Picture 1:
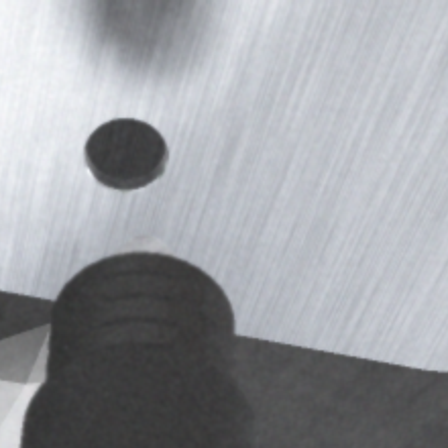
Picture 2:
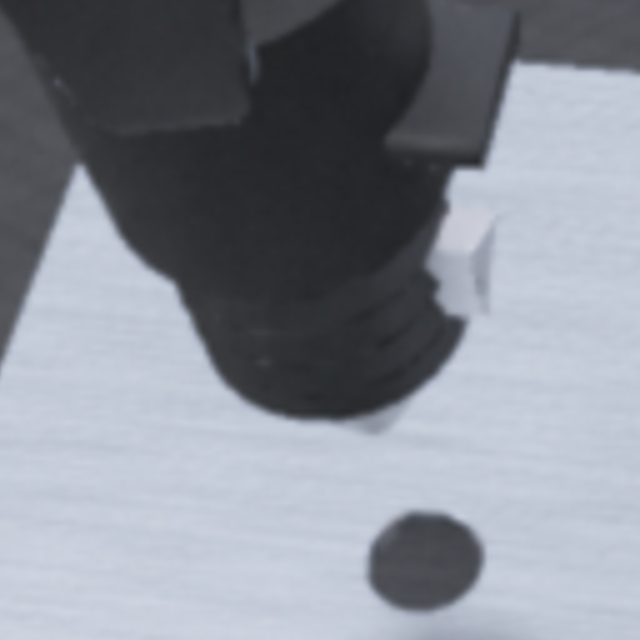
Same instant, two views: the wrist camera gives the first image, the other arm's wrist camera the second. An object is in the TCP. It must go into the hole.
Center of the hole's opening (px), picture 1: (125, 156)
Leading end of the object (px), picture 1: (145, 253)
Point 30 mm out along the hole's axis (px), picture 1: (128, 321)
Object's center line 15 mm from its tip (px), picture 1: (142, 340)
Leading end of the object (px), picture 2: (373, 408)
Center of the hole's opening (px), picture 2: (424, 559)
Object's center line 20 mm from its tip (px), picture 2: (315, 250)
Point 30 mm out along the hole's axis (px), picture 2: (370, 350)
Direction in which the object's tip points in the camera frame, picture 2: [0.03, 0.48, 0.88]
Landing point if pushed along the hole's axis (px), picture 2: (409, 541)
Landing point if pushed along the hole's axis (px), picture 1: (142, 147)
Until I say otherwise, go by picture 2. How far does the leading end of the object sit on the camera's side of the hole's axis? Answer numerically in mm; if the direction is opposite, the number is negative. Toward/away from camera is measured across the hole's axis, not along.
-2
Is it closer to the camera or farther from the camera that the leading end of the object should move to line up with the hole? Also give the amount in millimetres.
2 mm closer
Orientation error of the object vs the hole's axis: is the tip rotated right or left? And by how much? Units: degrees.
2.8° right
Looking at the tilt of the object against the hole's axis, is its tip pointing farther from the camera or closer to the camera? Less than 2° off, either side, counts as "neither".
neither
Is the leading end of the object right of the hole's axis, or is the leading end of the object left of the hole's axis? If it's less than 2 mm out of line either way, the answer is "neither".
neither
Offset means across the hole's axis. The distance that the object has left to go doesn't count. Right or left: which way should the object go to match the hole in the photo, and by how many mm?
Right, 1 mm
